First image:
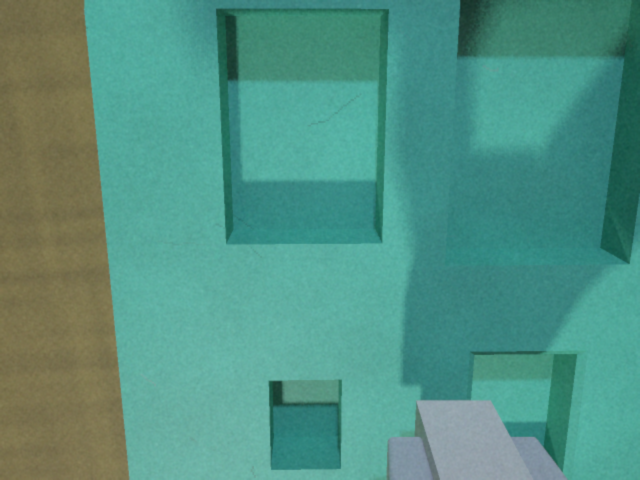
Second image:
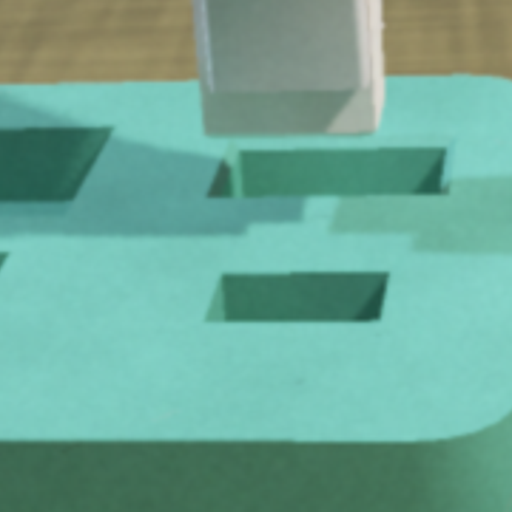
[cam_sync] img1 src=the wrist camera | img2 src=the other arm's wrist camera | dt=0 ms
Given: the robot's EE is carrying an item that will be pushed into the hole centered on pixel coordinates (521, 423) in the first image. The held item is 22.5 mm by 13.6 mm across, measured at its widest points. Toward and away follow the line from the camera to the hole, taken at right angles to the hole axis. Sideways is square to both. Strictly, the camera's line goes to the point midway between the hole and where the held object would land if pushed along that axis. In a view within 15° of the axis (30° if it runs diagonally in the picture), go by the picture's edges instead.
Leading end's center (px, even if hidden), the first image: (448, 451)
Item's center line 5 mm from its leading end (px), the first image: (454, 467)
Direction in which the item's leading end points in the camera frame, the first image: [0.00, -0.26, 0.97]
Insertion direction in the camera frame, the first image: [-0.02, -0.26, 0.97]
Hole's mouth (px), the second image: (334, 165)
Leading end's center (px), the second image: (295, 121)
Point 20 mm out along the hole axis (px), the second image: (326, 30)
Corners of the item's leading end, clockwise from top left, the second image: (225, 108), (376, 105), (369, 136), (212, 139)
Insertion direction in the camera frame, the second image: [0.07, 0.96, 0.29]
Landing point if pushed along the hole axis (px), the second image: (301, 214)
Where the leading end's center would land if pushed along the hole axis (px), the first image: (434, 413)
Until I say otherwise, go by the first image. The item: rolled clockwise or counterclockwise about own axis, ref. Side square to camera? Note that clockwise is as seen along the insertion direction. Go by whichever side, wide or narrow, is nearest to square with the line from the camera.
Clockwise
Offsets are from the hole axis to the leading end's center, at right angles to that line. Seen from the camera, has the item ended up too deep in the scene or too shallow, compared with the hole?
Too shallow
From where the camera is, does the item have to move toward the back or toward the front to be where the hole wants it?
back
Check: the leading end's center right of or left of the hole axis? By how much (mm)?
Left, 15 mm
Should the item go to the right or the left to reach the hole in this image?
The right
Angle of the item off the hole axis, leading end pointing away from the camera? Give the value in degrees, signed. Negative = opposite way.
1
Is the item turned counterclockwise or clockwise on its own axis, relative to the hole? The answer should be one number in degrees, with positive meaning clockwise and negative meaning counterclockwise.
0
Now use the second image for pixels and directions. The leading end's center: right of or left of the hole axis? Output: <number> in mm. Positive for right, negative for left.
-5
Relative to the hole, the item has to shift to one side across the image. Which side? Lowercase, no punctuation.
right
